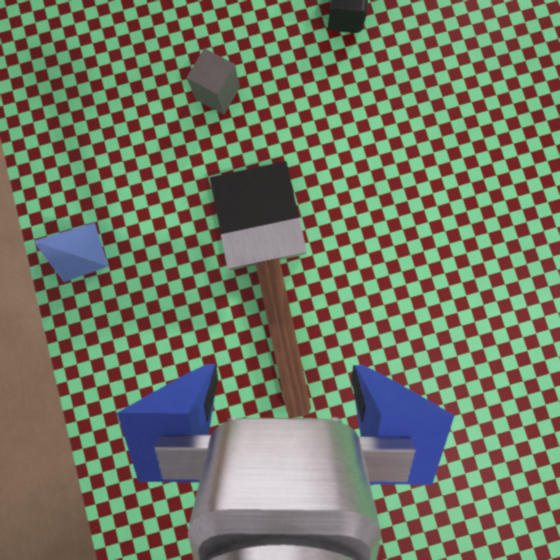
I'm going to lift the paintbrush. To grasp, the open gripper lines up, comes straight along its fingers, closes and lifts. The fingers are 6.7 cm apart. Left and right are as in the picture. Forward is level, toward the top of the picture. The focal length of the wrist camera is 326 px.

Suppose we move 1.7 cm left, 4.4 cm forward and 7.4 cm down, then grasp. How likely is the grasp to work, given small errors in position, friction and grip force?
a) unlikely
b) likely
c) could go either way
c
